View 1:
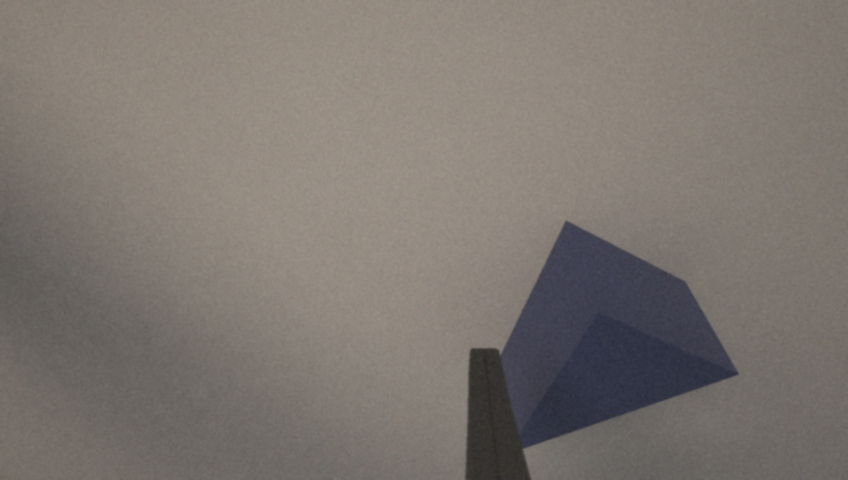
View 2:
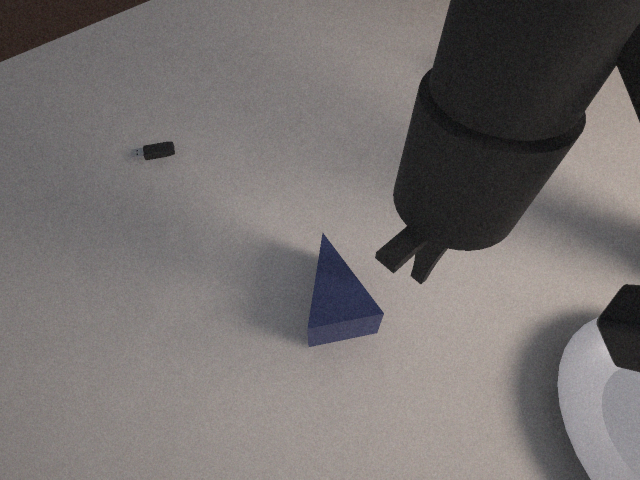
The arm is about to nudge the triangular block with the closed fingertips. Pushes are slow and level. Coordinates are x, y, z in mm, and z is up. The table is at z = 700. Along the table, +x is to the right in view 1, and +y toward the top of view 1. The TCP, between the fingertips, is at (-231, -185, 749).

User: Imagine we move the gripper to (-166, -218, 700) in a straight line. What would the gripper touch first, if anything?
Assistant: The triangular block
